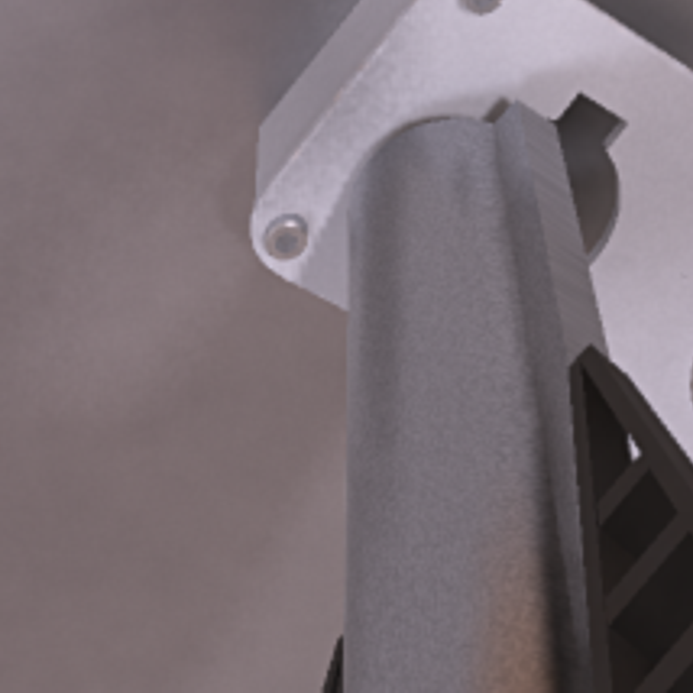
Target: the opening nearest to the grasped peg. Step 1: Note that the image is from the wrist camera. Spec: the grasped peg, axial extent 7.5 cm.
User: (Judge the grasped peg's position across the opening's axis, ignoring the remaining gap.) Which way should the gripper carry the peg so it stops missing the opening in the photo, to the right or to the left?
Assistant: It should carry it to the right.
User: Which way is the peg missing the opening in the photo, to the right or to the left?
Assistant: It's missing it to the left.
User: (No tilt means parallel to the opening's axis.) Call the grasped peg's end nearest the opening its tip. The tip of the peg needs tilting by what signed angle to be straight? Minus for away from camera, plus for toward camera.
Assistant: -4°
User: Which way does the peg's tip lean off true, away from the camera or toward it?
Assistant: Toward
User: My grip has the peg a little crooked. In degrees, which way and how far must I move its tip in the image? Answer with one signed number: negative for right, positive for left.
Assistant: 4°
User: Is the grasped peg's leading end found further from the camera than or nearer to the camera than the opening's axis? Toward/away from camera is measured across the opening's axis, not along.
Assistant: nearer
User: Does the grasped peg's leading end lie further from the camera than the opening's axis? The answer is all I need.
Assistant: no
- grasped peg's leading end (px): (448, 202)
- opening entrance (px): (520, 212)
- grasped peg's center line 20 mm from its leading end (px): (465, 372)
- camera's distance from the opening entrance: 15.5 cm
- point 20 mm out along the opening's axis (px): (560, 364)
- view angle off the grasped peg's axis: 48°
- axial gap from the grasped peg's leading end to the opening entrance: 2.3 mm
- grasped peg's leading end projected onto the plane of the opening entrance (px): (446, 187)
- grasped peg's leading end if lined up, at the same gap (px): (524, 227)
